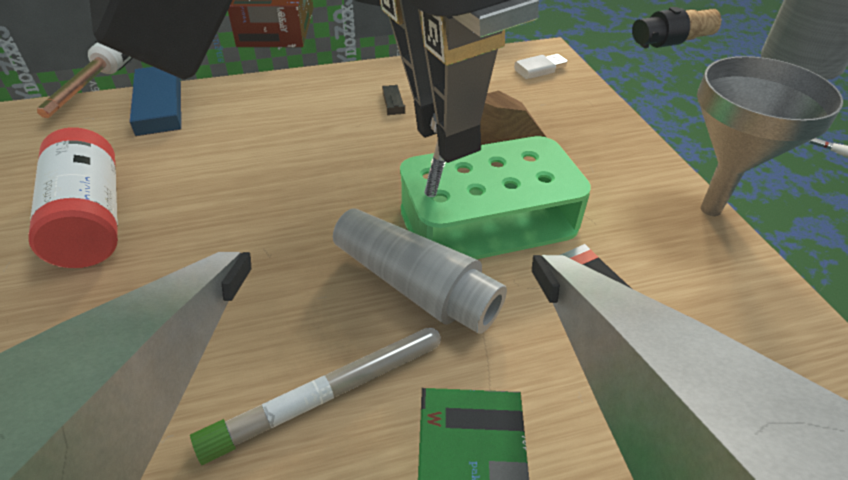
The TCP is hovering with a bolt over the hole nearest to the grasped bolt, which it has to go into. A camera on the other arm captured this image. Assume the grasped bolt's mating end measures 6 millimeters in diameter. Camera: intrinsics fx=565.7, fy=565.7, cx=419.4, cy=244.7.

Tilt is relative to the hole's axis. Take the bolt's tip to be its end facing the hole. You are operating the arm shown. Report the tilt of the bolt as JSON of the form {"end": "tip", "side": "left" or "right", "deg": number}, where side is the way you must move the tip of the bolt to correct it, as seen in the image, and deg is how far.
{"end": "tip", "side": "right", "deg": 10}

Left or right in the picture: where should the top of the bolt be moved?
Left

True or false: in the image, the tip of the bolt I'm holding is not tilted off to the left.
False

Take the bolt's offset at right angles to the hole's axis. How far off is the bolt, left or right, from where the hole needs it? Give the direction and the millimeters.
4.8 mm left

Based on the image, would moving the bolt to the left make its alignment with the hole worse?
Yes
